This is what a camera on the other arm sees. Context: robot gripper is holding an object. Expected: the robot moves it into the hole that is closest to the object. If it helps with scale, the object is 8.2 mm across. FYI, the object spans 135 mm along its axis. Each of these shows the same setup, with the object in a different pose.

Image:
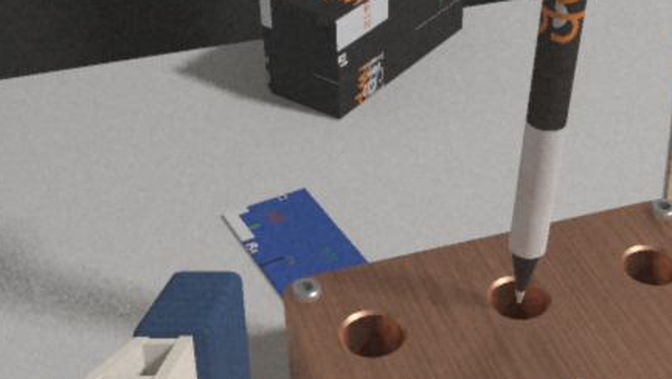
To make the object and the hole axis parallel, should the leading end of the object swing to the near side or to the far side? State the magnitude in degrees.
1° to the far side

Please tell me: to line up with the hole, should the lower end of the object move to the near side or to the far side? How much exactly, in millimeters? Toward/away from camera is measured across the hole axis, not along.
4 mm to the far side
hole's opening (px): x=518, y=297
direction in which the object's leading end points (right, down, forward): [-0.10, 0.79, 0.60]

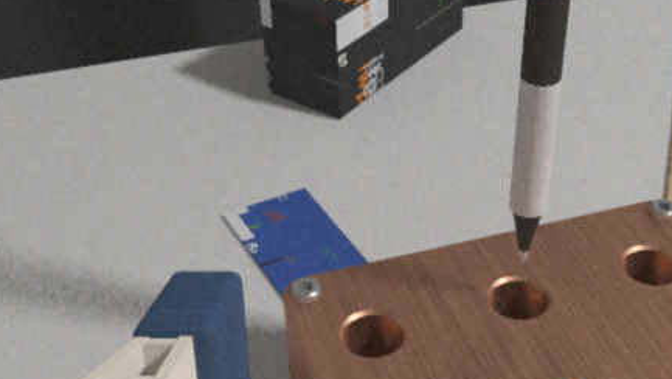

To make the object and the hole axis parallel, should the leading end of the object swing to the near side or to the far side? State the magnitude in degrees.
0°

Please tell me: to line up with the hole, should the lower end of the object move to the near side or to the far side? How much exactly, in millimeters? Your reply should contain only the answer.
0 mm
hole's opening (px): x=518, y=297
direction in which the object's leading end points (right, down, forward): [-0.05, 0.78, 0.62]

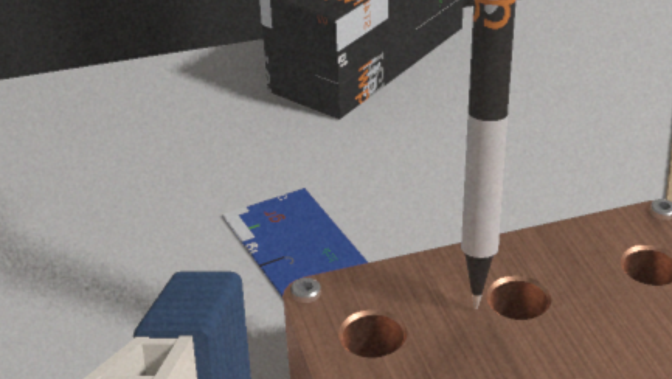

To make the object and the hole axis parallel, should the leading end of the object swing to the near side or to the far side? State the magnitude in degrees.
8° to the far side

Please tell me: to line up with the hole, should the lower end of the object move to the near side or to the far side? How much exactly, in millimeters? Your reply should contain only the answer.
6 mm to the far side
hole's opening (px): x=518, y=297
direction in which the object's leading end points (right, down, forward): [-0.06, 0.86, 0.51]

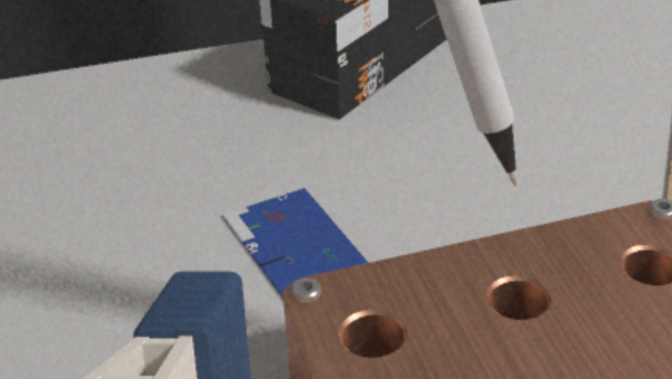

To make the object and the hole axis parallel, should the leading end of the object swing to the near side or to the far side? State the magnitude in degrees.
2° to the far side

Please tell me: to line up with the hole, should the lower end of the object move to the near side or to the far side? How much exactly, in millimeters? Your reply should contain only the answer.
3 mm to the near side
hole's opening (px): x=518, y=297
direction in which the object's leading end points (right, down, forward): [0.28, 0.79, 0.55]

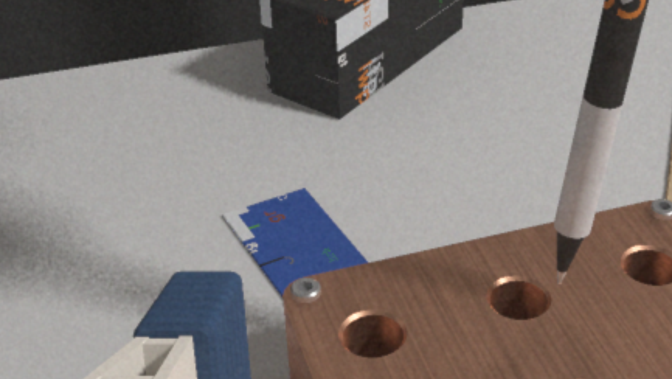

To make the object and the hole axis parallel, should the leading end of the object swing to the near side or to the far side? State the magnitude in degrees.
3° to the far side

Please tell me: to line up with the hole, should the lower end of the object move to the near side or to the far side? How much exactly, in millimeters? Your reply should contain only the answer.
0 mm
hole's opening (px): x=518, y=297
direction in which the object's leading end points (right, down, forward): [-0.14, 0.80, 0.59]

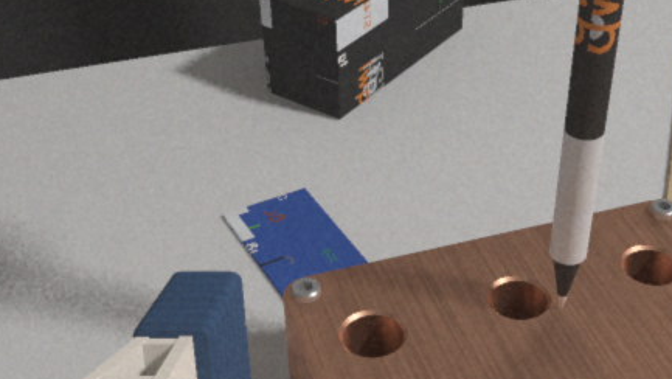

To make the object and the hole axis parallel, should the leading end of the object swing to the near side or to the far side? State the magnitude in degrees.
0°

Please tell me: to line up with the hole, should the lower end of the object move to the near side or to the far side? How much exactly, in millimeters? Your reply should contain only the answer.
3 mm to the far side
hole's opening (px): x=518, y=297
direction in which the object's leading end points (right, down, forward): [-0.05, 0.78, 0.62]
